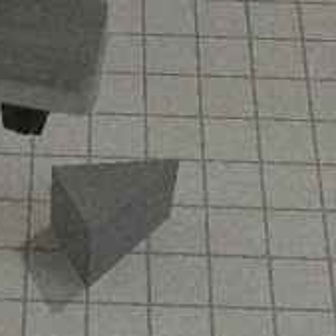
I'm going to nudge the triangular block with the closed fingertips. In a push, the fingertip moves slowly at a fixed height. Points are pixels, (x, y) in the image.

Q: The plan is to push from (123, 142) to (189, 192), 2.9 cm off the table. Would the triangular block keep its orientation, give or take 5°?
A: No.

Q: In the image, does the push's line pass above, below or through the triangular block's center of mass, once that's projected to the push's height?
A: Above it

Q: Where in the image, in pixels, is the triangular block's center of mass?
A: (105, 215)

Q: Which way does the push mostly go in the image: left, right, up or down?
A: right
